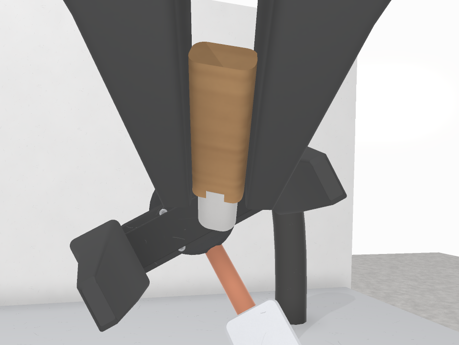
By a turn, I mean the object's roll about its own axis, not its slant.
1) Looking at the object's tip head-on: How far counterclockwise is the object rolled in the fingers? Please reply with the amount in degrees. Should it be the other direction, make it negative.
12

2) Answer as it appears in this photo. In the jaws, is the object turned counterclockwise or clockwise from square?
clockwise

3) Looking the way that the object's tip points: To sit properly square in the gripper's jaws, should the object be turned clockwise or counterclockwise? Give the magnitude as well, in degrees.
counterclockwise, 12 degrees
